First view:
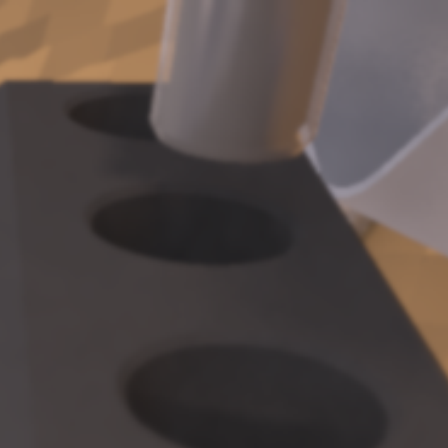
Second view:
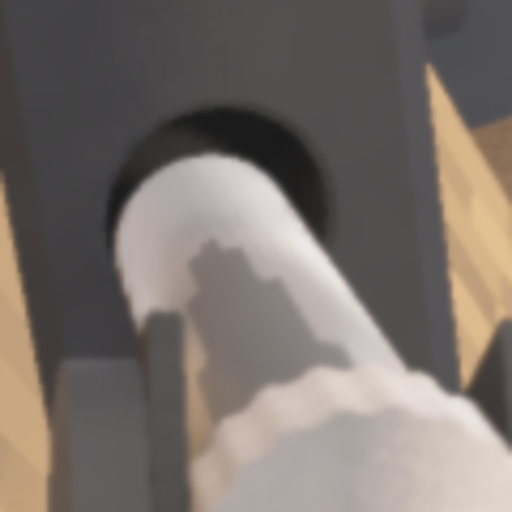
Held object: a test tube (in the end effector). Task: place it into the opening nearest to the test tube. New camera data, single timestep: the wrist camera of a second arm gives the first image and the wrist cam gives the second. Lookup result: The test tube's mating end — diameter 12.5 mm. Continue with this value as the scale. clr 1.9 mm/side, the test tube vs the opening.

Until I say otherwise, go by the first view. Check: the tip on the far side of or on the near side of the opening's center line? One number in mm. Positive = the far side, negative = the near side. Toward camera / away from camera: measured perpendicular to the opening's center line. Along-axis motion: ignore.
0.0
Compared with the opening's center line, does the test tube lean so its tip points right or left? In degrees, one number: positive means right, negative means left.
0
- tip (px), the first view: (230, 137)
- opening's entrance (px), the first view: (192, 221)
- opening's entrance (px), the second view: (217, 221)
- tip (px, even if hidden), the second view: (203, 242)
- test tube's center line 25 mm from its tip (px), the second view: (250, 335)
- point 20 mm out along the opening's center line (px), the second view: (255, 287)
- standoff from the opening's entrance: 7.0 mm
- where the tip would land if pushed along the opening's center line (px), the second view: (192, 221)
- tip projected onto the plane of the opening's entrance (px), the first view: (214, 223)
